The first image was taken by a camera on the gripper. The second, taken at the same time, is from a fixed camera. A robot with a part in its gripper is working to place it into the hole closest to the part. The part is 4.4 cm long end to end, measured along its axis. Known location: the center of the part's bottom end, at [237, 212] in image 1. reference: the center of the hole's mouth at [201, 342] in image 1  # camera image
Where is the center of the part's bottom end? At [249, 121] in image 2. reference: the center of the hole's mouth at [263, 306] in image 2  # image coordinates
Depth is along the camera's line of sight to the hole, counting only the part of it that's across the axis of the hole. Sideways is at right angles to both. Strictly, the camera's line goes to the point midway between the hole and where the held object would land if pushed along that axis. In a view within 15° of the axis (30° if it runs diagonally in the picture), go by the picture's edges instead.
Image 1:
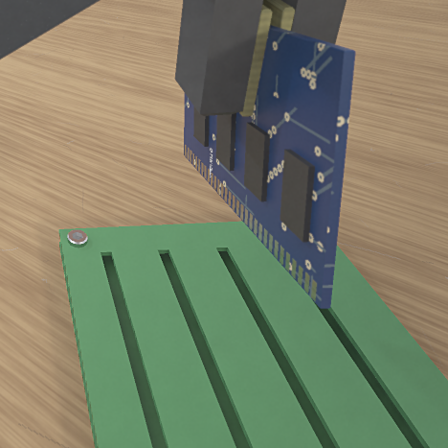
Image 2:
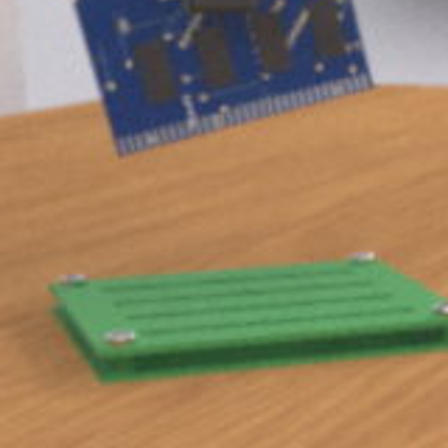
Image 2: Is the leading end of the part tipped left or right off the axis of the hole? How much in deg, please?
12° right

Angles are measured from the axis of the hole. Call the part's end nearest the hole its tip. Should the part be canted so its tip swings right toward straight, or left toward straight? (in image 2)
Left

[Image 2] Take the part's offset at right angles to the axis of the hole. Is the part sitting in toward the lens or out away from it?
out

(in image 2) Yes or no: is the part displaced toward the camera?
No

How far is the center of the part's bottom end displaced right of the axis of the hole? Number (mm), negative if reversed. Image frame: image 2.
-1

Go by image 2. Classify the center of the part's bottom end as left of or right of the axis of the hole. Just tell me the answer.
Left
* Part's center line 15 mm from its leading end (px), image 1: [240, 150]
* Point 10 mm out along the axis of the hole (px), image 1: [205, 317]
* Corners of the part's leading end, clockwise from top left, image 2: [122, 154], [368, 88], [369, 89], [124, 155]
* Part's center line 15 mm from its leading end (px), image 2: [232, 60]
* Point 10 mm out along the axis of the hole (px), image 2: [261, 266]
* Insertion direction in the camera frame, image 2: [0.00, 0.97, 0.24]
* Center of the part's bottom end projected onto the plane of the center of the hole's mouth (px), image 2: [258, 304]
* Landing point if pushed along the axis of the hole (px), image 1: [212, 340]
